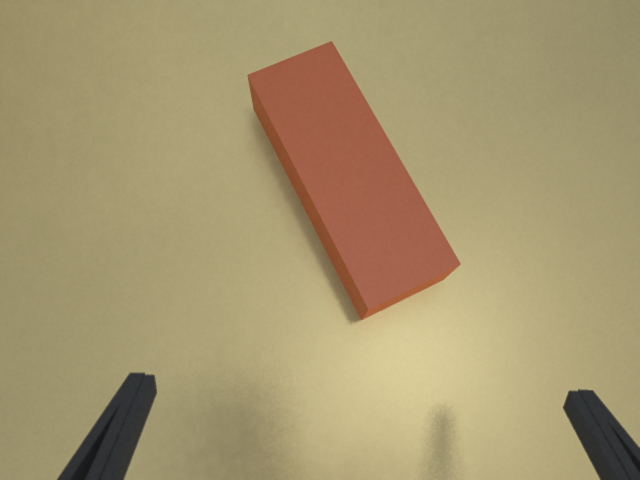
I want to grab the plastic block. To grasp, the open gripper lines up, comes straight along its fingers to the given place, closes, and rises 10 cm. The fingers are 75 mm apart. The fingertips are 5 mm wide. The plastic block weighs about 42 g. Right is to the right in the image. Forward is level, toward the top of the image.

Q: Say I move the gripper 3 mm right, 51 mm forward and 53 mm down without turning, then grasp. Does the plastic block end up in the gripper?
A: Yes.

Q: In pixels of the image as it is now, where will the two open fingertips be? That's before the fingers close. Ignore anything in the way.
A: [226, 217] and [471, 227]

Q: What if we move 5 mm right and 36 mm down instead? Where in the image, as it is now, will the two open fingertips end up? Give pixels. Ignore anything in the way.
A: [214, 387] and [516, 399]
